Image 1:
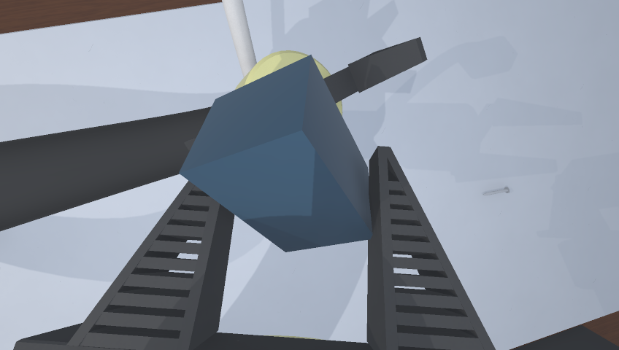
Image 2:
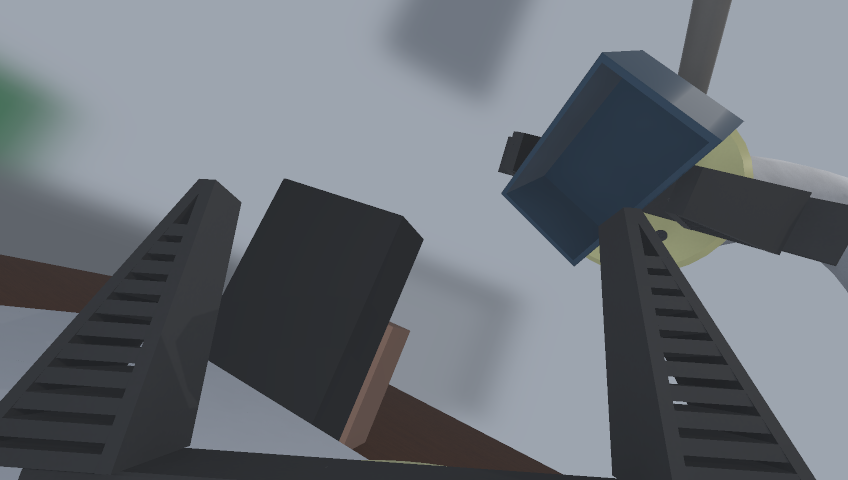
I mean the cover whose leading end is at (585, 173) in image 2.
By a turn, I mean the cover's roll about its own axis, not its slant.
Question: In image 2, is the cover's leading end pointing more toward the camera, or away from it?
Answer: Toward
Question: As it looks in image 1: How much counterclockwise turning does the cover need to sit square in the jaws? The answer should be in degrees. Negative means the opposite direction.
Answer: -29
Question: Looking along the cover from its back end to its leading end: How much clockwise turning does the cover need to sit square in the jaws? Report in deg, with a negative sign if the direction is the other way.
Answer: 29
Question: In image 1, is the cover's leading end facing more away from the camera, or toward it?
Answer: Away
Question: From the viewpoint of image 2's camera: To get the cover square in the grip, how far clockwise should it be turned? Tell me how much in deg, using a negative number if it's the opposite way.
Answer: -29
